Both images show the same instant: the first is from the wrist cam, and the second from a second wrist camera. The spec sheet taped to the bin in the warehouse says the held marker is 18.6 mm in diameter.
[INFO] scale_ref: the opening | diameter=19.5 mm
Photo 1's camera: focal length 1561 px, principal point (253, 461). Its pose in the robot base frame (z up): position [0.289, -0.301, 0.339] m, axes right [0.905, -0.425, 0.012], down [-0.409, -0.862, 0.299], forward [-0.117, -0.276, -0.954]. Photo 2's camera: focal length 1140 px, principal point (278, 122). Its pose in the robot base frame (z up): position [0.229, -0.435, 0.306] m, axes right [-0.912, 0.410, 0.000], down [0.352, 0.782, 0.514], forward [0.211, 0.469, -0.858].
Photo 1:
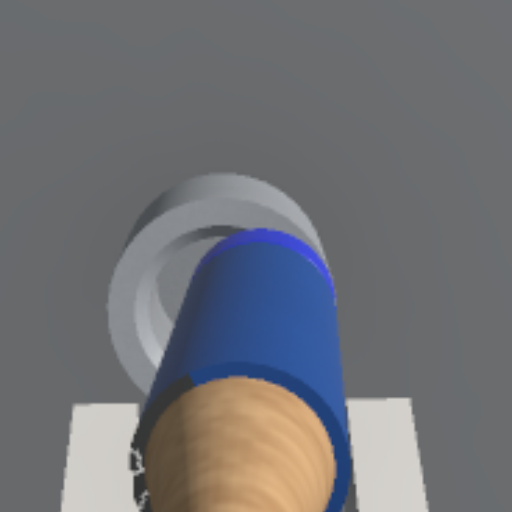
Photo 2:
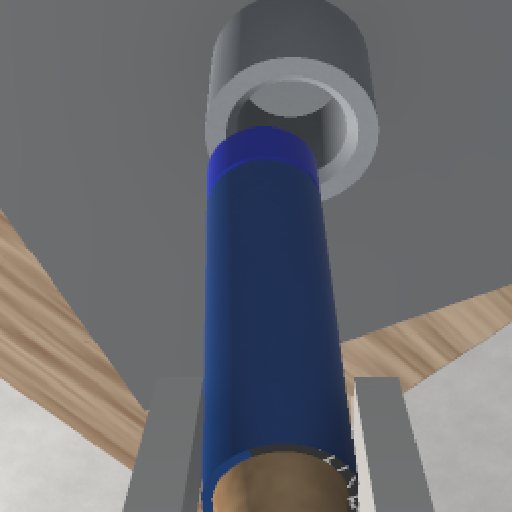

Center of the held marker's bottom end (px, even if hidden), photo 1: (261, 300)
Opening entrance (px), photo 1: (222, 312)
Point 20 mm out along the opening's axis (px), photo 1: (221, 347)
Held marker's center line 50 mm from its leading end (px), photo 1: (247, 405)
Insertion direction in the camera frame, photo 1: [-0.01, -0.30, 0.95]
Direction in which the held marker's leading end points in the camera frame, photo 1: [0.03, -0.30, 0.95]
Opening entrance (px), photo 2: (291, 134)
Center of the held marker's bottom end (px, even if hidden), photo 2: (262, 170)
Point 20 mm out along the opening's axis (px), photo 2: (293, 200)
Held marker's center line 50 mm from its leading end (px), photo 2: (274, 378)
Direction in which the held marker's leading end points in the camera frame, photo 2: [-0.04, -0.51, 0.86]
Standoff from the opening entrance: 6.8 mm
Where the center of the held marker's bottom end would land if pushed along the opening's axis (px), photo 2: (262, 148)
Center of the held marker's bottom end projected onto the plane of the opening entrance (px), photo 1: (260, 290)
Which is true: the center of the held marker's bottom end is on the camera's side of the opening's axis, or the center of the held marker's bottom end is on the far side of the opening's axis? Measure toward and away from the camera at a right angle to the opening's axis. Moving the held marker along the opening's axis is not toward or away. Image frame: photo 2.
Far side
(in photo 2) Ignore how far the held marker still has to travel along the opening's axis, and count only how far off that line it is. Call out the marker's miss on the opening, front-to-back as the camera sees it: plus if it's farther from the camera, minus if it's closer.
+2.9 mm
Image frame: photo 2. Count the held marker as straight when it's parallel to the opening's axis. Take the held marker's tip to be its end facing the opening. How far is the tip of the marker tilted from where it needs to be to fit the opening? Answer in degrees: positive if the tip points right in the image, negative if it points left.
-2°
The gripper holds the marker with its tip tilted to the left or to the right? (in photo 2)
The tip is tilted to the left.
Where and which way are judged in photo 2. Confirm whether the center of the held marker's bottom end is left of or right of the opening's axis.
Left
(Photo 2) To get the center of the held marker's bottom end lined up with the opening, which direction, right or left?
Right
